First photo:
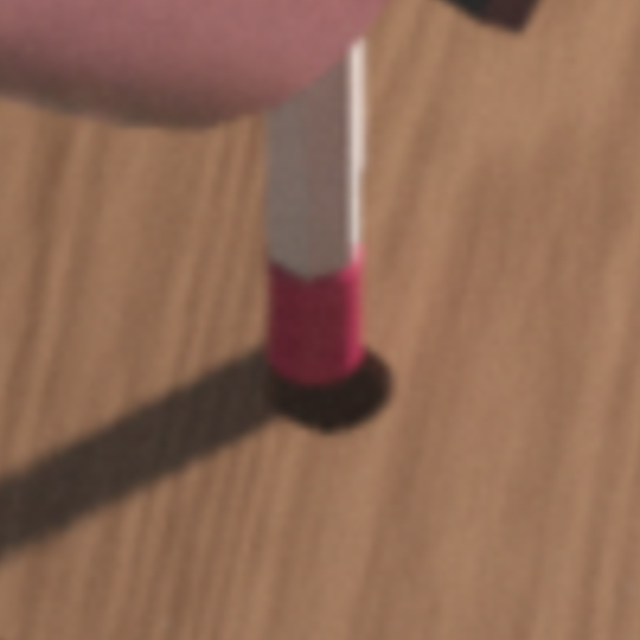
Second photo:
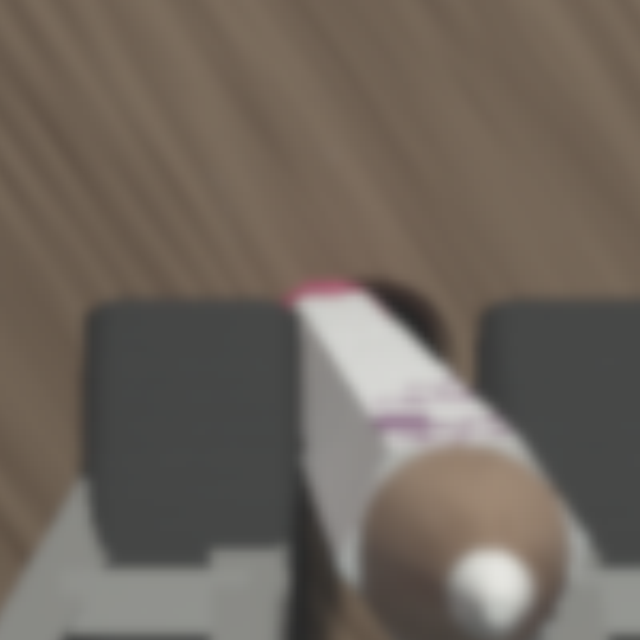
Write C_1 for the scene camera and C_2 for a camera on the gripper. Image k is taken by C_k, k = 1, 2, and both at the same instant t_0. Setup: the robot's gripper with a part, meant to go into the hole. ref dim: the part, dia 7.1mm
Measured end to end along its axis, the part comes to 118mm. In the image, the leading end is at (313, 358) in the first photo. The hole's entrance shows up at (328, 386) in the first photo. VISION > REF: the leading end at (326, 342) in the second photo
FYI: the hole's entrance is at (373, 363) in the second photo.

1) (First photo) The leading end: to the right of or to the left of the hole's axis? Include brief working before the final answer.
Leading end at (313, 358), hole at (328, 386)
Gap along the axis ≈ 0.2 mm
Pushed straight in, it lands at (313, 359)
Its miss has a component of 15.0 px to the left
Scale that way ≈ 13.78 px/mm
Offset = 15.0 / 13.78 = 1.1 mm
Answer: Left
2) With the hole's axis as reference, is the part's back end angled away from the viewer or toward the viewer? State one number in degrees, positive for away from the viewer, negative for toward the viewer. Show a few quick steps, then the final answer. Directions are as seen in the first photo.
If it were straight, the part would be seen about 44° from end-on
It's seen about 44° from end-on
Its back end leans 44 - 44 = 0°
Answer: 0
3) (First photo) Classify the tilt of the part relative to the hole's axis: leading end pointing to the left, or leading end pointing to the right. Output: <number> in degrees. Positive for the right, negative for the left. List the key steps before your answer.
Leading end at (313, 358)
20 mm back along its center line: (313, 162)
If it were straight, that would be at (313, 162)
The difference has a component of 0.0 px to the left
At about 14.15 px/mm, that's 0.0 / 14.15 = 0.0 mm
Its back end leans asin(0.0 / 20) = 0° that way
Answer: 0
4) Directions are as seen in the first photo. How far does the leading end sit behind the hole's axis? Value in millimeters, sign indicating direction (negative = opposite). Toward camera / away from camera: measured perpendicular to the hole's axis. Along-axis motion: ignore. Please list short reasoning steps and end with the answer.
Leading end at (313, 358), hole at (328, 386)
Gap along the axis ≈ 0.2 mm
Pushed straight in, it lands at (313, 359)
Its miss has a component of 26.8 px away from the viewer
Scale that way ≈ 10.01 px/mm
Offset = 26.8 / 10.01 = 2.7 mm
Answer: +2.7
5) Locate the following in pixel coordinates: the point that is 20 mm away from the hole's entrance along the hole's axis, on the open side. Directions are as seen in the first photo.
(328, 191)
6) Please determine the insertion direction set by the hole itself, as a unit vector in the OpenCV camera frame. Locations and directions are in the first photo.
[-0.03, 0.73, 0.69]
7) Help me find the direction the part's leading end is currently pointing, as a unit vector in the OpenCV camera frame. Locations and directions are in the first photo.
[-0.03, 0.73, 0.69]
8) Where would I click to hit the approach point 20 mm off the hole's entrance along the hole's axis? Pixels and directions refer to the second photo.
(392, 387)
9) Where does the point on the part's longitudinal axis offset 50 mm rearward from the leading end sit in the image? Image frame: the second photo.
(368, 407)
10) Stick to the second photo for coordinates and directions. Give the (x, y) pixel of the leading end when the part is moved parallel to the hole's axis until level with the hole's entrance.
(326, 342)
